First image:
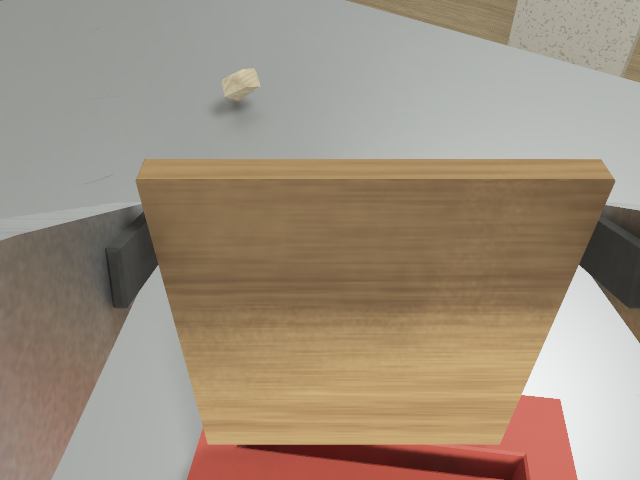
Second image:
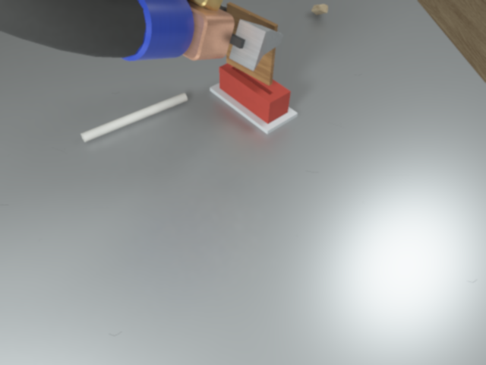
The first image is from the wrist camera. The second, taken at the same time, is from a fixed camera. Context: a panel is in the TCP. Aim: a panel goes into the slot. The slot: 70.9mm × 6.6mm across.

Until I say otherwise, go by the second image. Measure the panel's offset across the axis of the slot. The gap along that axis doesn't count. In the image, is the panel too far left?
Yes

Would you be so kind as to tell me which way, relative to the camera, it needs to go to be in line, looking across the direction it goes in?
Toward the camera

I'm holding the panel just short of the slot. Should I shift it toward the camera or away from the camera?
I should shift it toward the camera.

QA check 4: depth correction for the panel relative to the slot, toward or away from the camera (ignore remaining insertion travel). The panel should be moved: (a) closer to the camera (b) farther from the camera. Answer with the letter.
a

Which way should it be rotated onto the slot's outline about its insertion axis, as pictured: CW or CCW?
CW

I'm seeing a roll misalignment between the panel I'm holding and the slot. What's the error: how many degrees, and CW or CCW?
7° CCW
